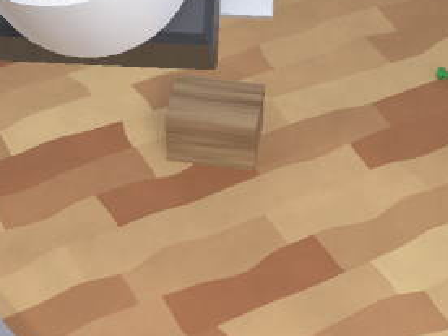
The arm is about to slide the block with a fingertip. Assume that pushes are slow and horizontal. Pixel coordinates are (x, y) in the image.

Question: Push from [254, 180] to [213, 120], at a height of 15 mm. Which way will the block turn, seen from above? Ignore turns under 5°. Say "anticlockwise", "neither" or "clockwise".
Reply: anticlockwise
